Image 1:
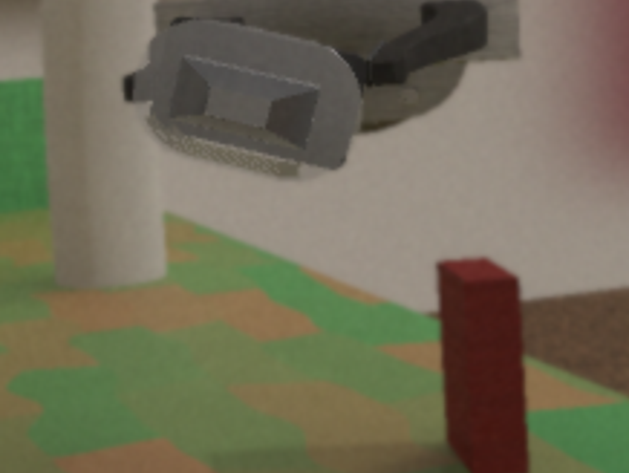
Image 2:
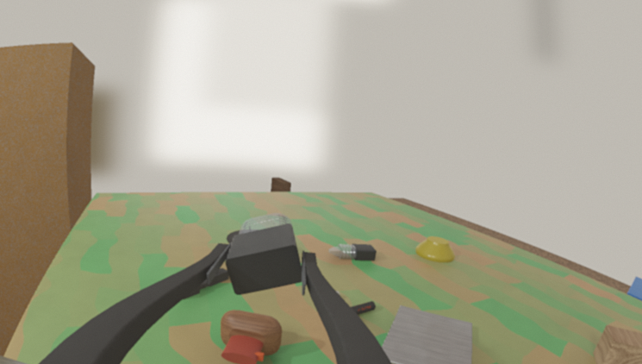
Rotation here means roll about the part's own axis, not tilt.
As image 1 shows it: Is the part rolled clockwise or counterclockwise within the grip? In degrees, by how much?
Clockwise, 17.2 degrees
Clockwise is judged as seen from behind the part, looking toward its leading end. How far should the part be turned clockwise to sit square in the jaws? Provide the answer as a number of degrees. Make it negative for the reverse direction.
17.2
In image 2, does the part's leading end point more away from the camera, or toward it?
Away
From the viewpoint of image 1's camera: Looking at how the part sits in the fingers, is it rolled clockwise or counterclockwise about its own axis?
Clockwise
